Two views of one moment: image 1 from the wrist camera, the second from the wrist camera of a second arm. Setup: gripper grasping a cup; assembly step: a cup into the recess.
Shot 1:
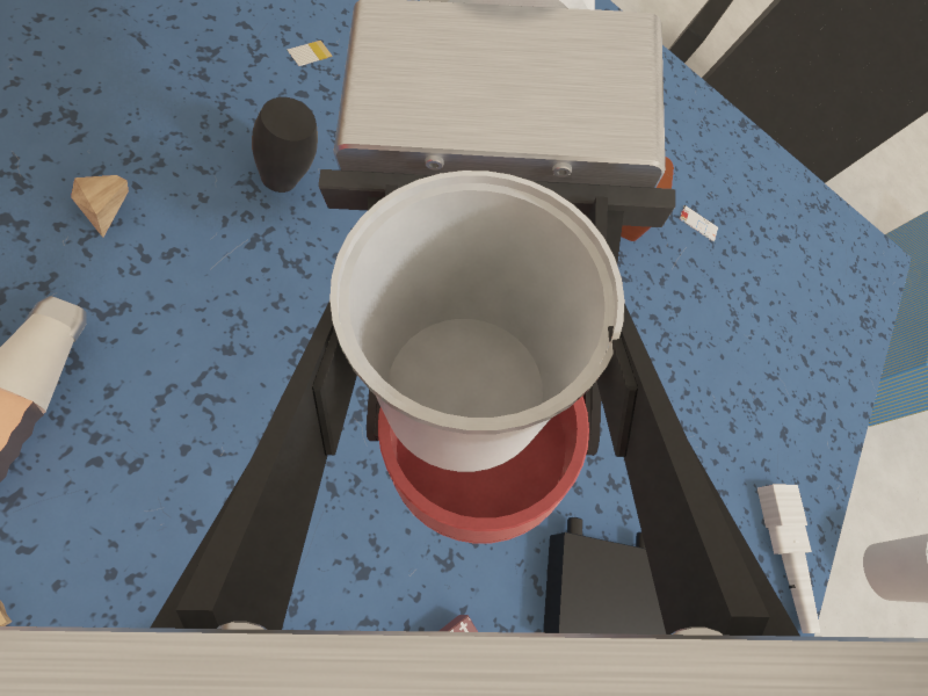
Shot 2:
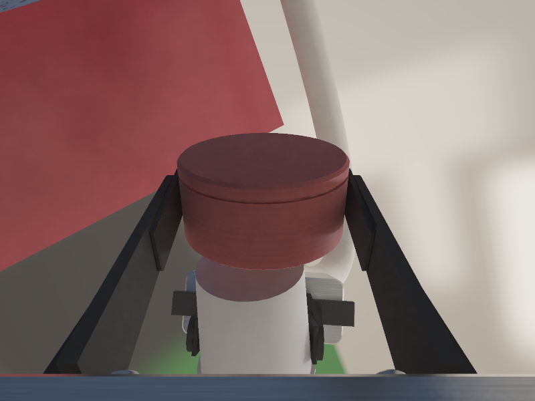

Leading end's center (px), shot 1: [465, 390]
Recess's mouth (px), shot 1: [483, 422]
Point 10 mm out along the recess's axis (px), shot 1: [485, 409]
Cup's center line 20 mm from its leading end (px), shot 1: [469, 354]
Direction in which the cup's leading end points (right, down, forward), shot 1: [-0.04, 0.40, 0.92]
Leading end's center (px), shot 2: [249, 265]
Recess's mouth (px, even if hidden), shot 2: [263, 224]
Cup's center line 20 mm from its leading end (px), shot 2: [253, 312]
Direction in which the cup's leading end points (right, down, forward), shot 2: [-0.04, -0.91, -0.42]
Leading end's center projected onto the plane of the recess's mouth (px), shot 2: [248, 228]
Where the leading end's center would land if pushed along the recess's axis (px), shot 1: [464, 410]
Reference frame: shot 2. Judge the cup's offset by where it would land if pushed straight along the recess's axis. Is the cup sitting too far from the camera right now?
No
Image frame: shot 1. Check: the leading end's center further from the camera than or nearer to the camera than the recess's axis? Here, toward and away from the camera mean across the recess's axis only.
Further
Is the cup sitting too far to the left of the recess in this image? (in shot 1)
Yes
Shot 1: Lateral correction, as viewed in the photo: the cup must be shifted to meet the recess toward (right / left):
Right
